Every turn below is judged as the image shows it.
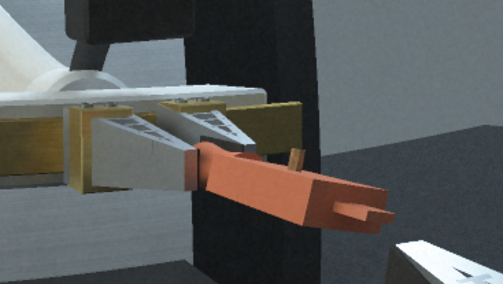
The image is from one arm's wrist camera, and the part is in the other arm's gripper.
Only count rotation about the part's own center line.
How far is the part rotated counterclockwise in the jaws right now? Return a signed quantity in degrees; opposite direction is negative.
-14
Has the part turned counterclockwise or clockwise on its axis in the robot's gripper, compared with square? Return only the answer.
Clockwise
